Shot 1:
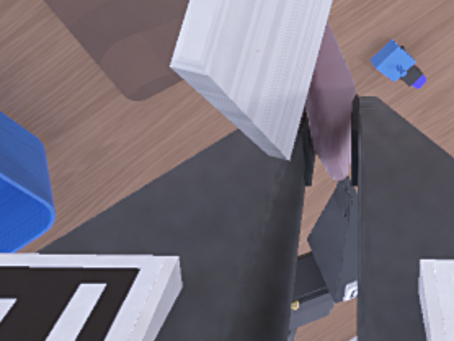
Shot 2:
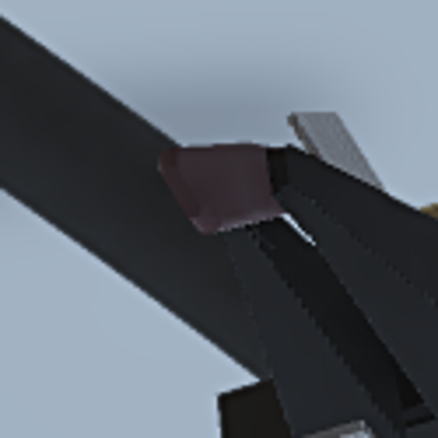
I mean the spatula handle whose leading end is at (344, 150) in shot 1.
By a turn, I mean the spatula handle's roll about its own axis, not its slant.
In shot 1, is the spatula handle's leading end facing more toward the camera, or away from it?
away
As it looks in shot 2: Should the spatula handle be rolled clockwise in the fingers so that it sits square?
yes
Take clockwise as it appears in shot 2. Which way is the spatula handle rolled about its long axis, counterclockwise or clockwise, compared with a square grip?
counterclockwise
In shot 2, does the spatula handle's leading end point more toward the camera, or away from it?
toward
